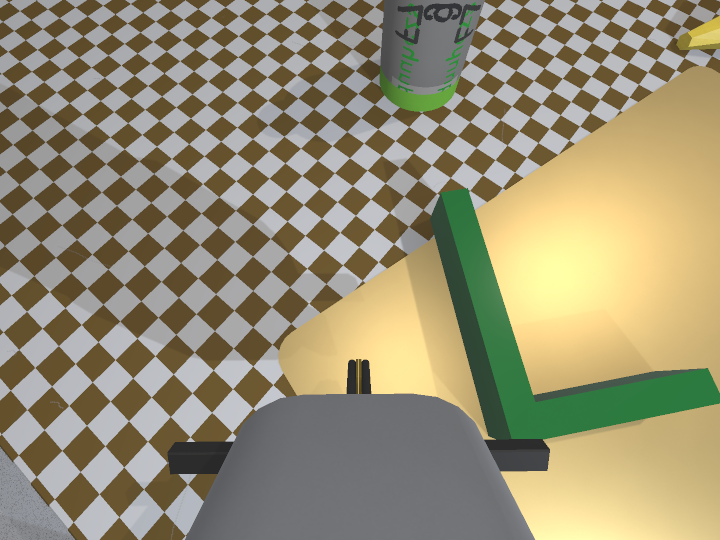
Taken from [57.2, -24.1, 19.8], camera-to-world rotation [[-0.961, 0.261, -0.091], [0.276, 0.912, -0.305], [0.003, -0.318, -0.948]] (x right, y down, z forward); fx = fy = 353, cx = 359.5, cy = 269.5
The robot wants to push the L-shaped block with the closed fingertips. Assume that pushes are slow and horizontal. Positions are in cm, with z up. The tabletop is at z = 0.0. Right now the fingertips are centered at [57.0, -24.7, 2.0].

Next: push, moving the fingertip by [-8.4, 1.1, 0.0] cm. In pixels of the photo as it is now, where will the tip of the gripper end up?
[527, 347]

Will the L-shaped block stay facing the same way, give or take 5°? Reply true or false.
true

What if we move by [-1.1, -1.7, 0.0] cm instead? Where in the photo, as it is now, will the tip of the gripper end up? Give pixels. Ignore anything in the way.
[370, 332]

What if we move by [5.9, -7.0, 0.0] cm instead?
[215, 272]
